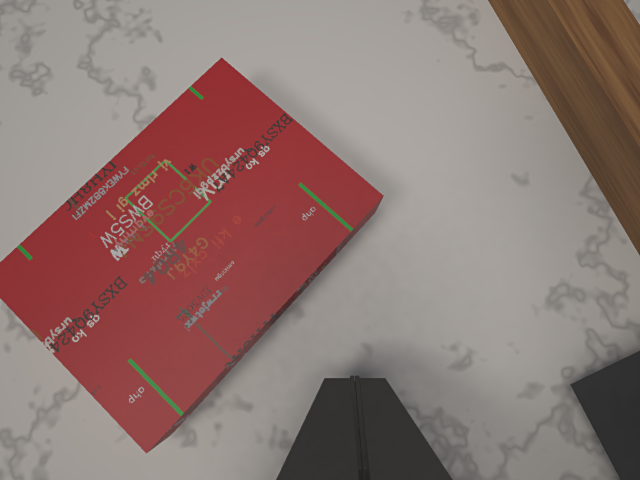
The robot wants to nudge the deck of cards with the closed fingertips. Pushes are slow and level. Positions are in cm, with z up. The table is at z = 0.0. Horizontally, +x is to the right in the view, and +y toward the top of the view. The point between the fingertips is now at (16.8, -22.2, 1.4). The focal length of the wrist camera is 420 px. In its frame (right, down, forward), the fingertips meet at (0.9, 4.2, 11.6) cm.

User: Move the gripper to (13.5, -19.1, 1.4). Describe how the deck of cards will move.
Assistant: It slides along with almost no turn.

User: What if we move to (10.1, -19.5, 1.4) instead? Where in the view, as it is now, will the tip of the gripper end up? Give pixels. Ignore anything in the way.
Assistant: (120, 292)
